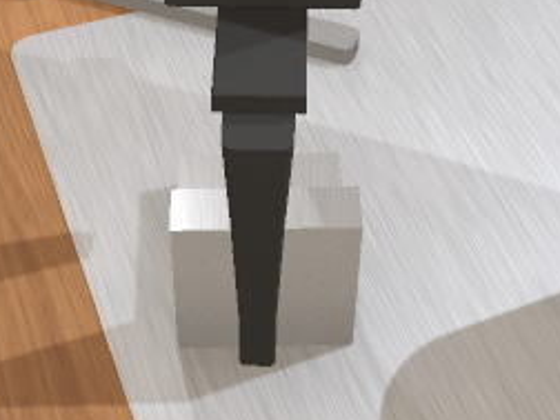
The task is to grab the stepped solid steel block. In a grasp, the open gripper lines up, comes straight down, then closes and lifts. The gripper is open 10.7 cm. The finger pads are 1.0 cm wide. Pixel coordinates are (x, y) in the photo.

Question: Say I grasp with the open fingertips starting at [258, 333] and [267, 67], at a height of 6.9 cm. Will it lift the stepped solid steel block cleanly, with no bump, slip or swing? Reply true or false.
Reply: false
